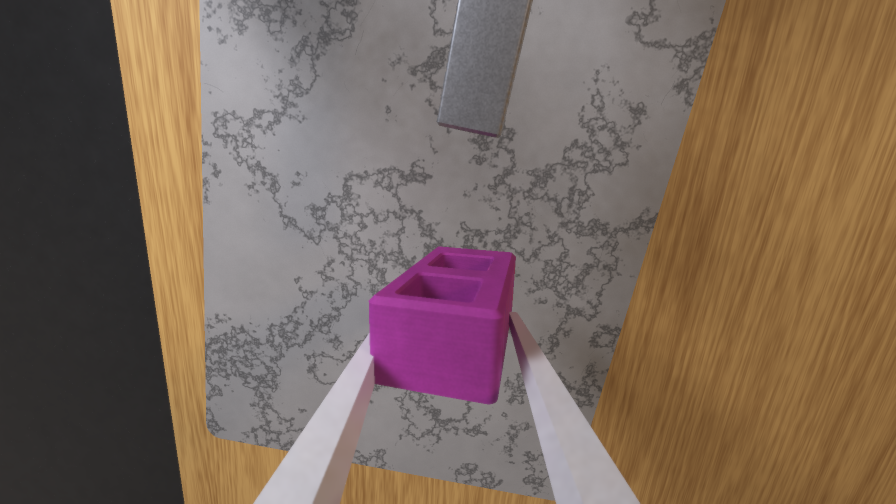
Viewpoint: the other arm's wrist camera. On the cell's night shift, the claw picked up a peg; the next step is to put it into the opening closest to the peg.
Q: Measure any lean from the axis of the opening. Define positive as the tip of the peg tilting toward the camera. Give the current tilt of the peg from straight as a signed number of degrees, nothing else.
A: -6.0

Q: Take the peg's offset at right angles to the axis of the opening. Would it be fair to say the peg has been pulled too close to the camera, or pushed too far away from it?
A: pulled

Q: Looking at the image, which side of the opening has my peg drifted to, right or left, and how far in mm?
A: Right, 1 mm

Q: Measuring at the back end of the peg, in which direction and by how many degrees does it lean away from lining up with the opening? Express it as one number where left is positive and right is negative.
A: -9.8°
